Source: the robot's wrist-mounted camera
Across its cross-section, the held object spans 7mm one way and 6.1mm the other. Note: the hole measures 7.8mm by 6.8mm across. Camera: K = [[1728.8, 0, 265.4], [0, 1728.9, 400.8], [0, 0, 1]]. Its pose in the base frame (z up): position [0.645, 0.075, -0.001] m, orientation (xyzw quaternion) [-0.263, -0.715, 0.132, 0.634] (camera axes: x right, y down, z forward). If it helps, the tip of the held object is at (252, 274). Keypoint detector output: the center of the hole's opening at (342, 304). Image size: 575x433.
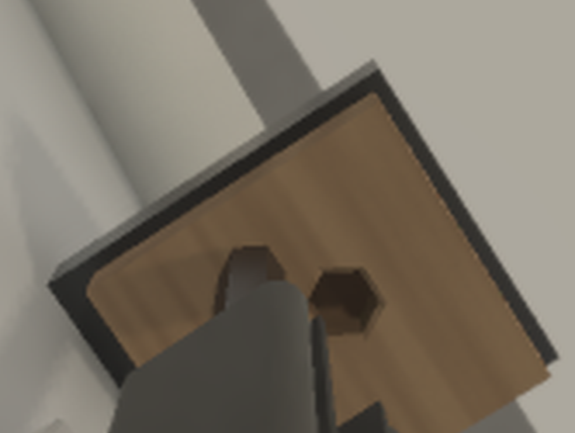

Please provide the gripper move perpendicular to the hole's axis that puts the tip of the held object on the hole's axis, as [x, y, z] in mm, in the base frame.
[-0.7, 7.9, 5.9]
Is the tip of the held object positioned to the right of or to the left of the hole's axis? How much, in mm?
Left, 9 mm
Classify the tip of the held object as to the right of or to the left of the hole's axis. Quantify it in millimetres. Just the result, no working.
Left, 9 mm
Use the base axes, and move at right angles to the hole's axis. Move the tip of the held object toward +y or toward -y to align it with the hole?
+y
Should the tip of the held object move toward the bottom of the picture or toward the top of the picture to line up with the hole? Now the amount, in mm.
Down, 3 mm
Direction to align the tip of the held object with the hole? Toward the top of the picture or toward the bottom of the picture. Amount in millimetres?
Down, 3 mm
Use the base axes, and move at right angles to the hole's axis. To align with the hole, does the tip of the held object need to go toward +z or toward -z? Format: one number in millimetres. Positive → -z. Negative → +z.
-6
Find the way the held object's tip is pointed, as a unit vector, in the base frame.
[-1.00, -0.09, 0.00]
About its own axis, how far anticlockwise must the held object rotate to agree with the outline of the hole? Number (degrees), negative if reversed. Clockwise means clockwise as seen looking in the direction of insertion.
-1
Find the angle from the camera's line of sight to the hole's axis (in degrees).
14°
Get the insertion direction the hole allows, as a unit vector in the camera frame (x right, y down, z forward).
[0.01, -0.28, 0.96]
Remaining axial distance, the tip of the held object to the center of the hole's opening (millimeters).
Can't tell exactly from nearly end-on: roughly 0 to 15 mm. A side view would settle it.
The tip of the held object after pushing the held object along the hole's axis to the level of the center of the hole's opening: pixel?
(252, 272)
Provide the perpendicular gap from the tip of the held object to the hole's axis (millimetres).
10 mm
